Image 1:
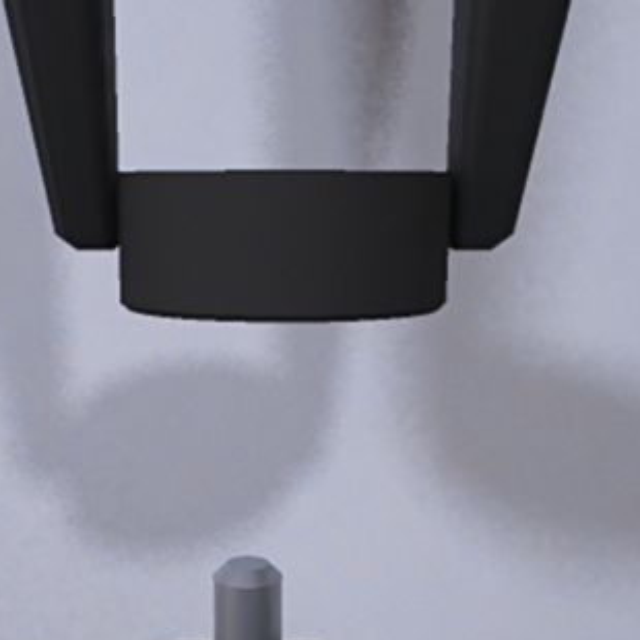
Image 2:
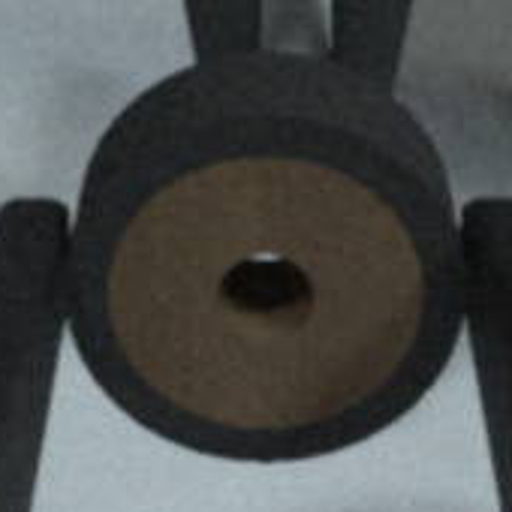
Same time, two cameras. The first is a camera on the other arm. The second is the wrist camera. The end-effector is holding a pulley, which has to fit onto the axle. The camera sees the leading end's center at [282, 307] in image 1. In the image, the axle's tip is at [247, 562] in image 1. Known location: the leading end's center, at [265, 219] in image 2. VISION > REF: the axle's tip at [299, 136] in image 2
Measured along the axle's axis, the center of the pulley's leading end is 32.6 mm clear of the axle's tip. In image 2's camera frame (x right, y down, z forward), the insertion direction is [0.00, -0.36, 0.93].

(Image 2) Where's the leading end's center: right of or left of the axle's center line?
left
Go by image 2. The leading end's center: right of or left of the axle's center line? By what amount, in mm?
left, 3.8 mm
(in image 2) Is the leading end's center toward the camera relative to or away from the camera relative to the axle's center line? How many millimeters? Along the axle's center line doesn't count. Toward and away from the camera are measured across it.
toward, 4.9 mm
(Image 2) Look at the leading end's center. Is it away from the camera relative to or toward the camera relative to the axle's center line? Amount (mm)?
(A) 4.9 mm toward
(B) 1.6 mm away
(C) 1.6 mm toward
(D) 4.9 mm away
A
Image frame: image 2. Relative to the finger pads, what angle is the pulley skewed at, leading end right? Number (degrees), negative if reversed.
0.0
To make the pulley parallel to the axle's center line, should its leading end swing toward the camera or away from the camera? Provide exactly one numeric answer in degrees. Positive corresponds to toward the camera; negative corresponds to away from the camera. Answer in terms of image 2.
-3.7
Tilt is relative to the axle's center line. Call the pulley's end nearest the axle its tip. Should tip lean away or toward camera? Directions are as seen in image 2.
away
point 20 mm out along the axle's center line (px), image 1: [247, 406]
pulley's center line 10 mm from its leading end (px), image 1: [283, 216]
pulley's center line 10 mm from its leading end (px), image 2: [265, 271]
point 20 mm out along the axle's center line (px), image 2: [302, 209]
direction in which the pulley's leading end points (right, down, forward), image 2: [0.00, -0.42, 0.91]
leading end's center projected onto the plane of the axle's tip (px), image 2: [265, 97]
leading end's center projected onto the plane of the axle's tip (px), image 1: [279, 576]
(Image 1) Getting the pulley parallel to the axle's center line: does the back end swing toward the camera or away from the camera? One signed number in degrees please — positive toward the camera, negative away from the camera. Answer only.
+3.7
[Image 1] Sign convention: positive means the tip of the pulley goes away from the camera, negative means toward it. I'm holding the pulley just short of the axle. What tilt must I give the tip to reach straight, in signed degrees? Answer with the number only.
3.7
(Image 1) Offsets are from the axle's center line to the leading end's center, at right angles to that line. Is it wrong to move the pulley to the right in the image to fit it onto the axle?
Yes
